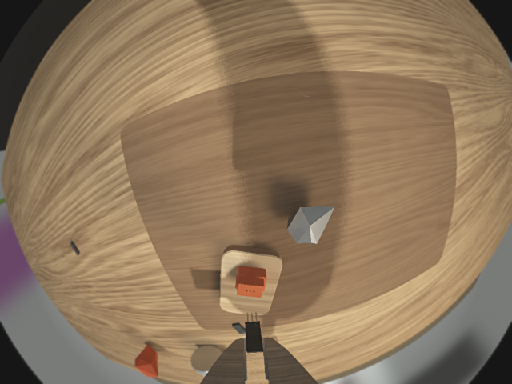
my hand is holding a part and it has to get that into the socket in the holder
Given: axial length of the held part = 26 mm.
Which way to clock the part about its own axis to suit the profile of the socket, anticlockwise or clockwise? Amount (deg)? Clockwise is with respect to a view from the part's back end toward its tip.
Can't tell exactly from this view: probably between 45° clockwise and 4° clockwise. I'd look again from closer, or from another side.
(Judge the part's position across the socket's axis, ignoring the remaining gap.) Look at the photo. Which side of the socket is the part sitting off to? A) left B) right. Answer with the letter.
B
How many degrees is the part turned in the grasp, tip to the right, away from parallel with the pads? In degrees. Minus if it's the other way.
-1
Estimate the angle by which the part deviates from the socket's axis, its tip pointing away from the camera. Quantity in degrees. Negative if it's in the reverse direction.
-11
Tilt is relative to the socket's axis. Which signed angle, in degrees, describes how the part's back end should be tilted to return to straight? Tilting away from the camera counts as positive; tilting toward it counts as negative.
-11°
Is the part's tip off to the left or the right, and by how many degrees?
The left, 6°
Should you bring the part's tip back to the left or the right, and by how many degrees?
The right, 6°
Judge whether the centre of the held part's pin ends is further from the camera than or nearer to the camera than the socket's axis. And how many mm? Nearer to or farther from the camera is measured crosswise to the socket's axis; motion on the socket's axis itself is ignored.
Further, 2 mm
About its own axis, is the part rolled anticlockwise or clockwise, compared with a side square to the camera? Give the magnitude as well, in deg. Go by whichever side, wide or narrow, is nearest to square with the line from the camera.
Hard to tell from this view: somewhere between 34° clockwise and 8° anticlockwise. I'd look again from closer, or from another side.
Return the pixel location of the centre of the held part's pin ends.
(251, 312)
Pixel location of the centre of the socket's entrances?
(250, 291)
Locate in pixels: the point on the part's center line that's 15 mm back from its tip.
(253, 334)
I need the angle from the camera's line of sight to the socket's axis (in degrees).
46°
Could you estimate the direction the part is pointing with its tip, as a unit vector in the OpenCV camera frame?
[-0.08, -0.43, 0.90]
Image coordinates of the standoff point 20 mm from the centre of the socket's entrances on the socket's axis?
(248, 313)
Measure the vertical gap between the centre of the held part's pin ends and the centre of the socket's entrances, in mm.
18 mm
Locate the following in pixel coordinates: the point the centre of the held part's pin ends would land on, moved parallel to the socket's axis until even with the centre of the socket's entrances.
(252, 292)
